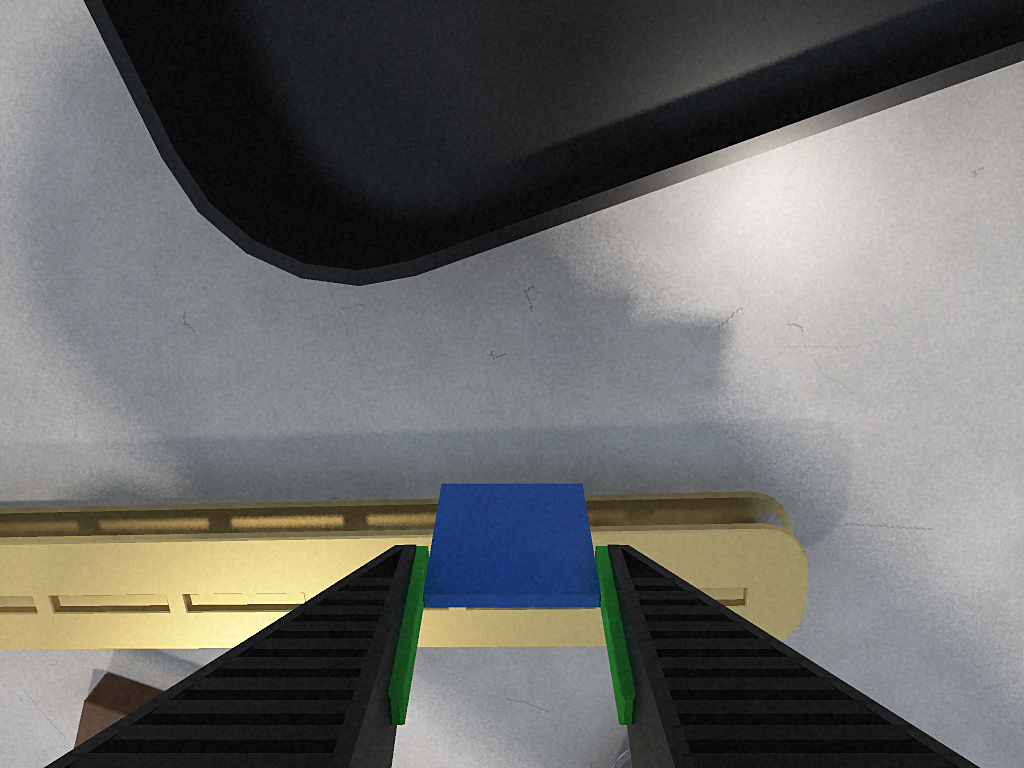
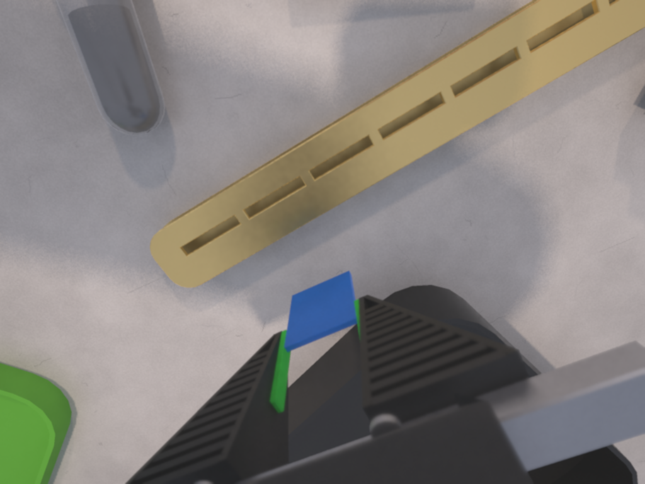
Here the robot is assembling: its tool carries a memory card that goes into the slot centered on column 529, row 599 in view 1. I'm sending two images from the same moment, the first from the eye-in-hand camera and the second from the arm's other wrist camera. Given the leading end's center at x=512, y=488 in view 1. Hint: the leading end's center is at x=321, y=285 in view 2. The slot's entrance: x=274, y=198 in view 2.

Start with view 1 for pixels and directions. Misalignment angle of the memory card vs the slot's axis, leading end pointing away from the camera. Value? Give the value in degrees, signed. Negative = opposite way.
0
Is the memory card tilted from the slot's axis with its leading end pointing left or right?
Left
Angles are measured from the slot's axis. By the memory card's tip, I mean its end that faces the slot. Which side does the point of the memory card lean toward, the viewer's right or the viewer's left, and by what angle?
The viewer's left, 4°
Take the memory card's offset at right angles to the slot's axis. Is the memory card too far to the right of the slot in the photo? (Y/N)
N
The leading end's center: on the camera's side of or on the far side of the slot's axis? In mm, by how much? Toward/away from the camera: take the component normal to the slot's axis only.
Camera's side, 34.2 mm
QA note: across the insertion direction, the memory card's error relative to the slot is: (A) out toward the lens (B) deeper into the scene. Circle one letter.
A
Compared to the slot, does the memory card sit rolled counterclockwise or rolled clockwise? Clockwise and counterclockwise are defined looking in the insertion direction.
Clockwise
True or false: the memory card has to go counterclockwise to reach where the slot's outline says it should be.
True.
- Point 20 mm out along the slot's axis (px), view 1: x=523, y=666
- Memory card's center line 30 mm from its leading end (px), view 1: x=512, y=593
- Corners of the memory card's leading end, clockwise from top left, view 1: x=441, y=482, x=582, y=482, x=582, y=493, x=441, y=493
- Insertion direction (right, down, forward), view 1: [0.08, -0.36, 0.93]
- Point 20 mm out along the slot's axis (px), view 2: x=271, y=211
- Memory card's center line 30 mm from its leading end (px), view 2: x=321, y=331
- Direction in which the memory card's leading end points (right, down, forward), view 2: [0.00, -0.36, 0.93]
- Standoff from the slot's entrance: 16.6 mm
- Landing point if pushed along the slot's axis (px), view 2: x=318, y=267
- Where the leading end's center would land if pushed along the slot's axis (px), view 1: x=518, y=446
